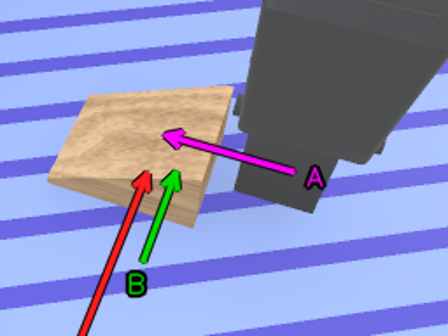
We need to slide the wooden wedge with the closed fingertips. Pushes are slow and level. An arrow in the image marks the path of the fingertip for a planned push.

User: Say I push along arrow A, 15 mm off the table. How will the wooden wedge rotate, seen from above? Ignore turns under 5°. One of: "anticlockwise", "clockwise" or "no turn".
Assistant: no turn
